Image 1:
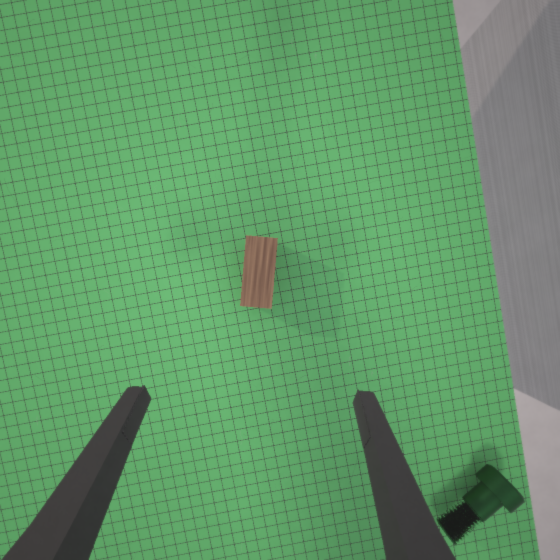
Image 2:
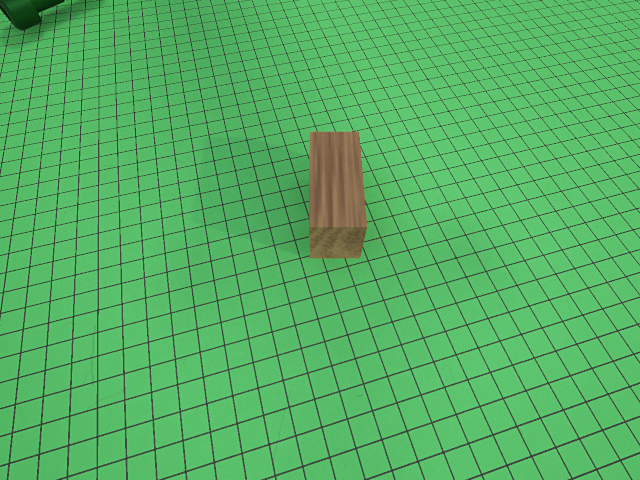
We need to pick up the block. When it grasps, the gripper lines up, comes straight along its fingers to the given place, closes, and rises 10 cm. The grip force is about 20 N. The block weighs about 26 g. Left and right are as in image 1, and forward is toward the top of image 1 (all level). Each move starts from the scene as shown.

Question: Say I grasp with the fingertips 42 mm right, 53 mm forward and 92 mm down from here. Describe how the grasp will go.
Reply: A finger hits the block on the way in.

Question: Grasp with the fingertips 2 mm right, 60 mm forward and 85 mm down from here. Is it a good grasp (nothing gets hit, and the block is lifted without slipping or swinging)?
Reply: Yes.

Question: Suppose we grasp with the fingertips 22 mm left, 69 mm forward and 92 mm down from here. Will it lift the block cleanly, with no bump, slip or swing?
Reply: Yes

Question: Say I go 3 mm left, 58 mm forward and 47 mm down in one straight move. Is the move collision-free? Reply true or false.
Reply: true

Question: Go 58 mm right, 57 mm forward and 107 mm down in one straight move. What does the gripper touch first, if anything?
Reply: The block

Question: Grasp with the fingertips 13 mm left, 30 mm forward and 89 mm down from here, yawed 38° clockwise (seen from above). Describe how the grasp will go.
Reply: A finger catches its edge, and pushes it aside.

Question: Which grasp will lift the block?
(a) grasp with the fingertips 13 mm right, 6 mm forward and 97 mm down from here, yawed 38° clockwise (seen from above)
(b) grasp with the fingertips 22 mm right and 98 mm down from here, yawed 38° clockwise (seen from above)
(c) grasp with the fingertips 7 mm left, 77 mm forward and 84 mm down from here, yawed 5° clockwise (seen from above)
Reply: (c)

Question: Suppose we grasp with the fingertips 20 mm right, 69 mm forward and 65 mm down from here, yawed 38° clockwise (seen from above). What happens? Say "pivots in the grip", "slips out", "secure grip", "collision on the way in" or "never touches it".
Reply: never touches it

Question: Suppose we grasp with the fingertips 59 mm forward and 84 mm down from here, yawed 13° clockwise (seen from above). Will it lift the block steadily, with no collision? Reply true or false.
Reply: true

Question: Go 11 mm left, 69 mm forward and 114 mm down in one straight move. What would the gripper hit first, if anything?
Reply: The table
